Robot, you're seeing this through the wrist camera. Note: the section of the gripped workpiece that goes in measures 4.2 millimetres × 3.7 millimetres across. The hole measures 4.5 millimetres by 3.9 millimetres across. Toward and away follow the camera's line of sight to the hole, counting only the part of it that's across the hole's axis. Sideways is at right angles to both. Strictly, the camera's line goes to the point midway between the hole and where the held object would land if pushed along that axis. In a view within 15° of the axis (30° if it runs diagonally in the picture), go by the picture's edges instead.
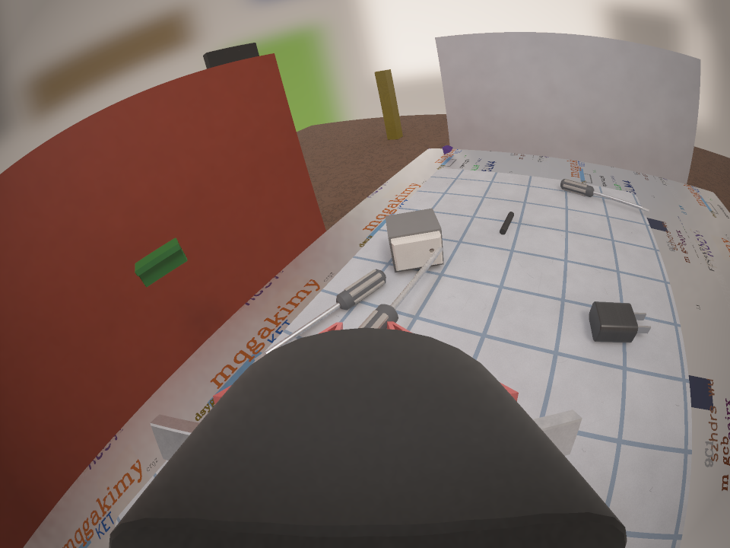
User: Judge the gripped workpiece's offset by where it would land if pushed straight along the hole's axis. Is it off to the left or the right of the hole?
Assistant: right
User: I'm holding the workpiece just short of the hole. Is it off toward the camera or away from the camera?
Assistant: It's off toward the camera.
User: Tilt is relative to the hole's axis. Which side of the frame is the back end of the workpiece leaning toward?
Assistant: Left
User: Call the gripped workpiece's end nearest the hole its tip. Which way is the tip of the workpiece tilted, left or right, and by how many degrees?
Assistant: Right, 32 degrees
